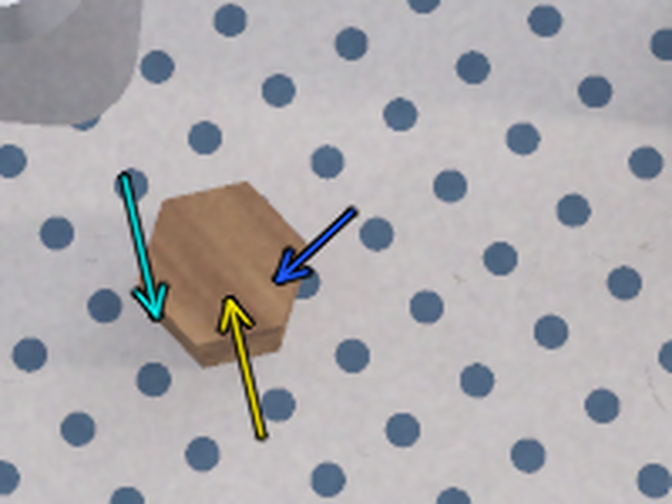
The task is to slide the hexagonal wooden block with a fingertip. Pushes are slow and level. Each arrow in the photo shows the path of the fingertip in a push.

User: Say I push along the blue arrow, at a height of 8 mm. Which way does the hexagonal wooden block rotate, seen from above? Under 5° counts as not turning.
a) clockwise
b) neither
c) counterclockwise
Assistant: a
